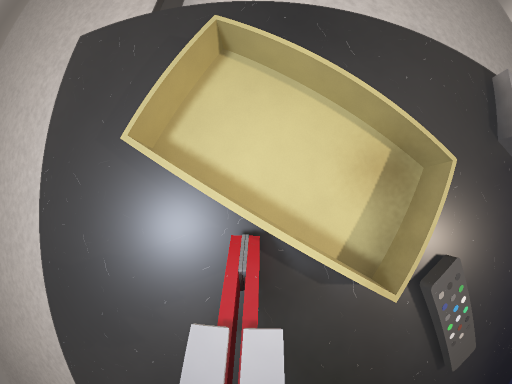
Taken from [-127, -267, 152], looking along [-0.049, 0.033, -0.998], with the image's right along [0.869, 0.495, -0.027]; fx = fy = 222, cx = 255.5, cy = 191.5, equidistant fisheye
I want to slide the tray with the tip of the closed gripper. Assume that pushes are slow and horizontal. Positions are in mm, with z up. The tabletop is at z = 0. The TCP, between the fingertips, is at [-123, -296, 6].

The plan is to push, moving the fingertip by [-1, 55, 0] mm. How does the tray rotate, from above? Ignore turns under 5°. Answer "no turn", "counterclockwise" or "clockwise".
no turn
